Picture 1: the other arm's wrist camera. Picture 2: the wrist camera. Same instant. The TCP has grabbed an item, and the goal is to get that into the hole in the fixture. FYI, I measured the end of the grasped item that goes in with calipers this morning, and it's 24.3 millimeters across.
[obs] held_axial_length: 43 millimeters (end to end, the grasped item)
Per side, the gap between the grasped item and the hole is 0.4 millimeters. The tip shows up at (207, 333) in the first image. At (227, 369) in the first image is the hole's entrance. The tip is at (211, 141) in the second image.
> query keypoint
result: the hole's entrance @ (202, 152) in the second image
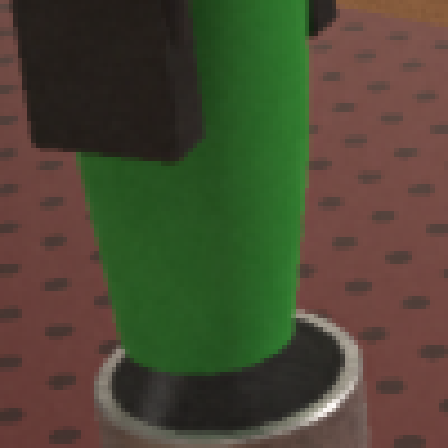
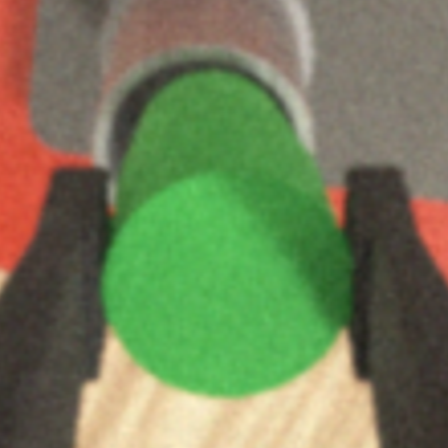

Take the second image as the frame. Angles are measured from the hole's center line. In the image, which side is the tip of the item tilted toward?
Left

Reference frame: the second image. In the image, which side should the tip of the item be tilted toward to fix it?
Right

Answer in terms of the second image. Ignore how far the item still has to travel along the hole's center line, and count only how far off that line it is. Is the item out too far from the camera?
No

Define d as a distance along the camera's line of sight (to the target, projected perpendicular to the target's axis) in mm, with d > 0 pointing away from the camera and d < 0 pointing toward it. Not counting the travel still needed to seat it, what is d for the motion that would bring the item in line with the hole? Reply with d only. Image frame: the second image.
2.7

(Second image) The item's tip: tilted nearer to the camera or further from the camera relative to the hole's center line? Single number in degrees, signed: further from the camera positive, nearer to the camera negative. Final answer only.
-1

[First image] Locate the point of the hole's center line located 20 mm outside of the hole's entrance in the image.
(207, 199)

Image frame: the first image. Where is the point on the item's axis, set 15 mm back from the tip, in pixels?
(197, 203)

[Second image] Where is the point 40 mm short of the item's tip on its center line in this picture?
(227, 275)

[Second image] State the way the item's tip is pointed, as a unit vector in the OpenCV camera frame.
[-0.05, -0.41, 0.91]

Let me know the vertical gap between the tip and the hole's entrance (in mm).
3.4 mm

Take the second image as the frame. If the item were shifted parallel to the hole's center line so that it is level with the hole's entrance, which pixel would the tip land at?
(211, 132)

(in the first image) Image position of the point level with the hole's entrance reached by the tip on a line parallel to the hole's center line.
(210, 361)
